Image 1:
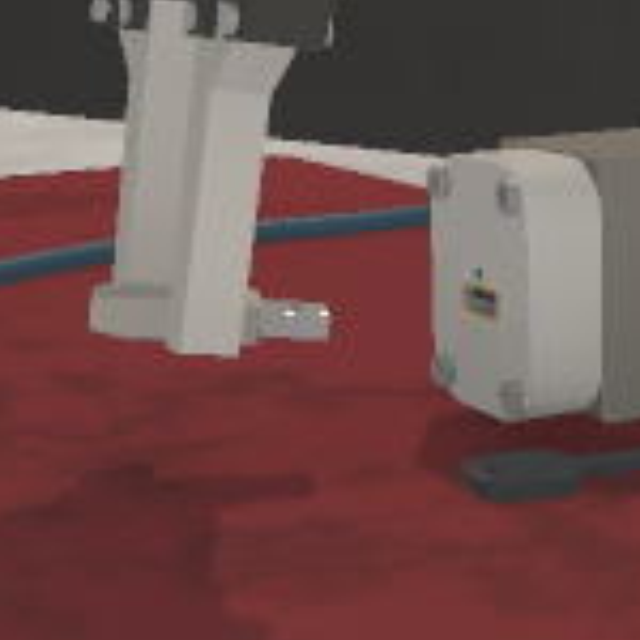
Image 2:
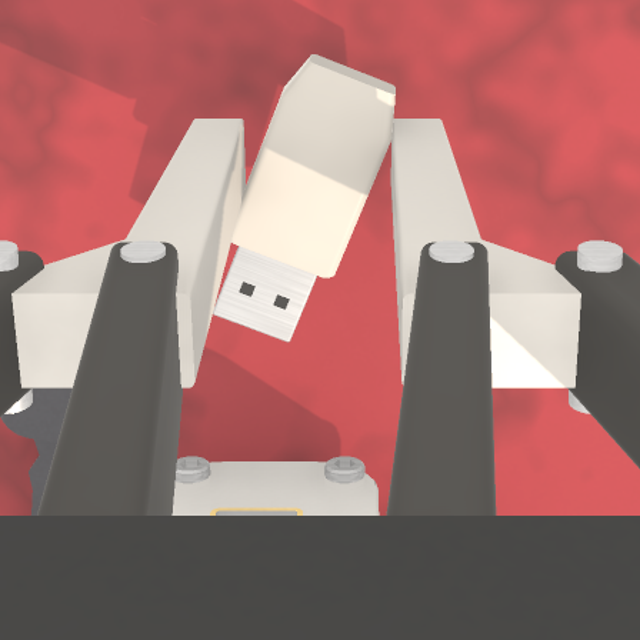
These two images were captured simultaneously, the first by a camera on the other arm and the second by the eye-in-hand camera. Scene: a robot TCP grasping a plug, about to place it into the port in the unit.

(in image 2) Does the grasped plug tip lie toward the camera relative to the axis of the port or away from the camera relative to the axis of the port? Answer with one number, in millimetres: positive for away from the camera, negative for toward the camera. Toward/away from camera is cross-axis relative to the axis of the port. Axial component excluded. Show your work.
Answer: Image 2: tip at x=252, y=322, port at x=255, y=518
Image 1: tip at x=327, y=321, port at x=480, y=301
Let g be the gap along the axis, d the offset away from image 2's camera, and s the offset to the right in image 2
s ≈ 0.0 mm
In image 2 it looks 27.7 mm out along the axis: 0.9 g + 0.44 d = 27.7
In image 1 it looks -0.1 mm across the axis (down is positive): 0.99 d - 0.13 s = -0.1
Solving: g = 30.8 mm, d = -0.1 mm
Answer: -0.1

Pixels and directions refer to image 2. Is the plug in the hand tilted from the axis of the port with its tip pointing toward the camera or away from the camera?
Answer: away

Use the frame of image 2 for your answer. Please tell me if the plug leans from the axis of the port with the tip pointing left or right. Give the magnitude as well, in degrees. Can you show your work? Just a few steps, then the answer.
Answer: Tip at x=252, y=322
30 mm back along its center line: x=326, y=141
If it were straight, that would be at x=248, y=121
The difference has a component of 75.8 px right
At about 7.06 px/mm, that's 75.8 / 7.06 = 10.7 mm
Its back end leans asin(10.7 / 30) = 21° that way, so its tip points left
Answer: 21 degrees left

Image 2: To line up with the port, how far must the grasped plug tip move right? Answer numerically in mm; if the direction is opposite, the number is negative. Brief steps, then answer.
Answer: Tip at x=252, y=322, port at x=255, y=518
Gap along the axis ≈ 30.9 mm
Pushed straight in, it lands at x=255, y=518
Its miss has a component of 0.0 px left
Scale that way ≈ 6.62 px/mm
Offset = 0.0 / 6.62 = 0.0 mm
Answer: 0.0
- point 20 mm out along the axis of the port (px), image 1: x=382, y=314
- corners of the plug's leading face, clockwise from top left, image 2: x=216, y=302, x=291, y=330, x=289, y=343, x=212, y=314
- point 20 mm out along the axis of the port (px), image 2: x=253, y=393
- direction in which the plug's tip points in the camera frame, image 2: [-0.37, 0.89, 0.27]
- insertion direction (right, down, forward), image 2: [0.00, 0.98, 0.18]
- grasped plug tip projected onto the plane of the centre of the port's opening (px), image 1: x=480, y=301

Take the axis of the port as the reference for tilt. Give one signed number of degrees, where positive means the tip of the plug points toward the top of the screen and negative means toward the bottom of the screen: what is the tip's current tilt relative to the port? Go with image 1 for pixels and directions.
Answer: -11

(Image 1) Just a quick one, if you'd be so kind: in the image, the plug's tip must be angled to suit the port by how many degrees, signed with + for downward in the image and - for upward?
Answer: -11°
